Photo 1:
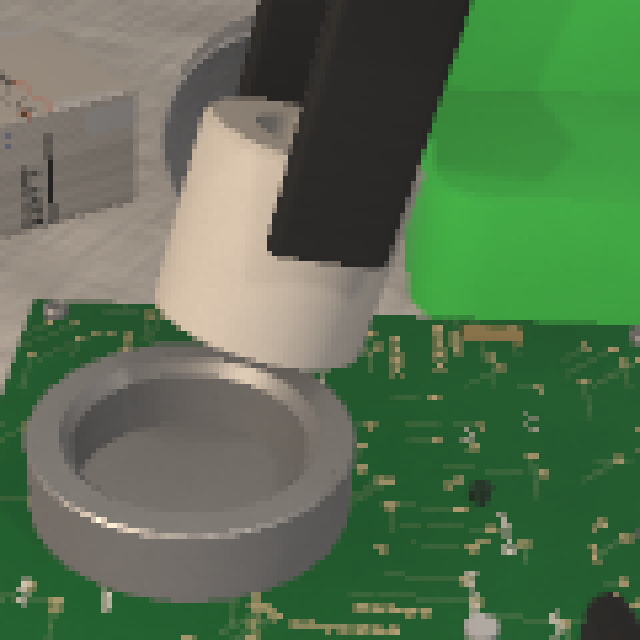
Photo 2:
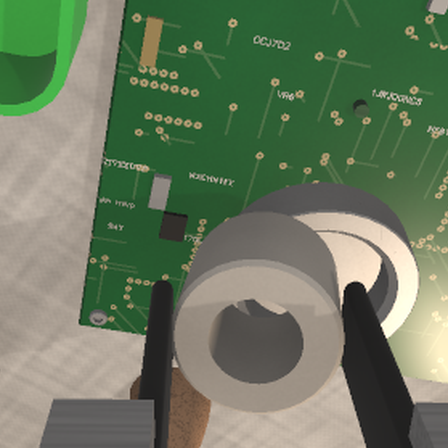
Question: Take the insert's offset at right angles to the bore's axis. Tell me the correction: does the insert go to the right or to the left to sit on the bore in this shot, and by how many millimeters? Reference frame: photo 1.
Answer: To the left, 10.5 millimeters
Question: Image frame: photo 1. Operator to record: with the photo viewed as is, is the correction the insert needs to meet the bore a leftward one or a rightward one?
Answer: Leftward
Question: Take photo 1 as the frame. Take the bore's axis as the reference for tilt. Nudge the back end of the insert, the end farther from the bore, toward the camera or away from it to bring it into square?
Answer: Toward the camera
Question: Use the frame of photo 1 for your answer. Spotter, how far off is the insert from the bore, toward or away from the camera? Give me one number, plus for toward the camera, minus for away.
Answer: -17.1 mm
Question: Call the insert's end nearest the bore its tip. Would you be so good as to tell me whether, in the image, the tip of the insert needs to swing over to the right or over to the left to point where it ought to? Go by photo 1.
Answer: It needs to swing 14.6° over to the right.
